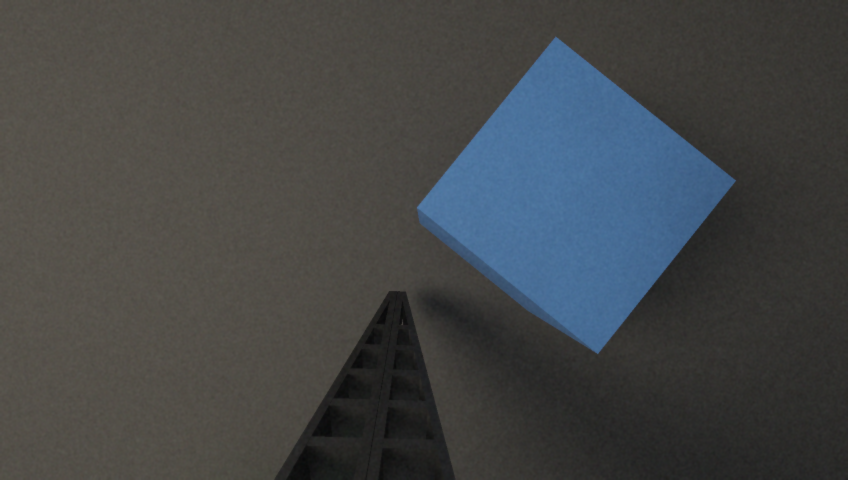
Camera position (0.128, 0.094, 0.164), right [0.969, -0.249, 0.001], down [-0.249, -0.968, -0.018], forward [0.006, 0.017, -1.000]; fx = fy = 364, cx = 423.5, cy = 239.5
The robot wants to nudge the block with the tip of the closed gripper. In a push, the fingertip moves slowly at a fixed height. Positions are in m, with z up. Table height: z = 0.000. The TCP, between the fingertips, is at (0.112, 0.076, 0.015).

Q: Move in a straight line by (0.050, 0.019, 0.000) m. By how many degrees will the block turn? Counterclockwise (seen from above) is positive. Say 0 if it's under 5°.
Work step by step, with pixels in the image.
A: The push goes from (397, 299) to (505, 223).
In the image, it goes mostly right.
The center of mass is at (538, 207). Projected to the push's height, it's at (524, 211).
The push's line passes through the center of mass.
Pushing right, through the center of mass, slides it with almost no turn.
Answer: 0
